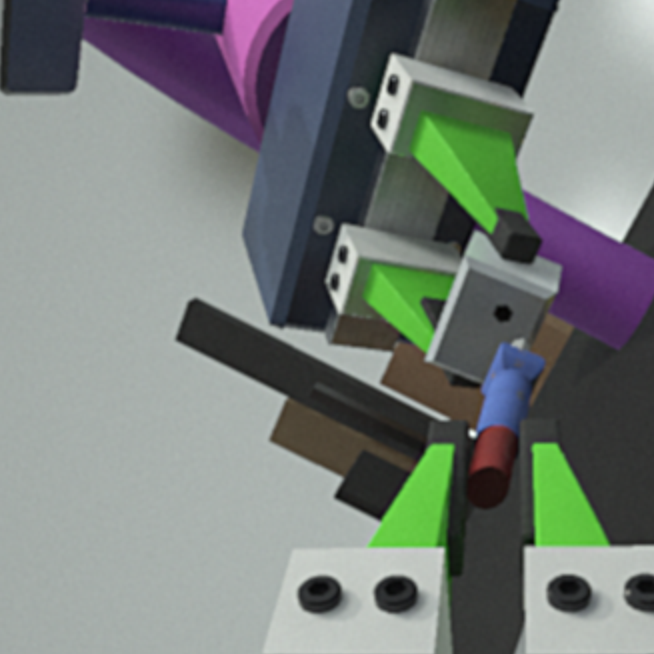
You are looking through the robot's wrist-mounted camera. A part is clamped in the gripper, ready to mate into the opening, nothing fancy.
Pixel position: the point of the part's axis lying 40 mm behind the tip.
(494, 456)
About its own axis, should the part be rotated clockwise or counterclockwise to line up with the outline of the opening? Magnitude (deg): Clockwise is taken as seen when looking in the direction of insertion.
Can't tell exactly from this view: probably between 22° clockwise and 8° counterclockwise. A closer look or another angle would help.
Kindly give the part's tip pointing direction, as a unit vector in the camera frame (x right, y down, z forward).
[0.14, -0.55, 0.83]
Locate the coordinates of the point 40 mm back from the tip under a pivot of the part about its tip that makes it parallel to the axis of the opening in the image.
(494, 456)
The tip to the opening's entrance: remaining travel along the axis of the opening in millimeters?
11.4 mm
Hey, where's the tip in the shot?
(520, 346)
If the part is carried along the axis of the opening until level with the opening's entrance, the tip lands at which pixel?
(526, 322)
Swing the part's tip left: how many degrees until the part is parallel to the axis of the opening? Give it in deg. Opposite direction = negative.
0
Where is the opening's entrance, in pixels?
(503, 313)
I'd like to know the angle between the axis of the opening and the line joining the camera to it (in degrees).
24°
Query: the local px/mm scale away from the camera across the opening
4.6
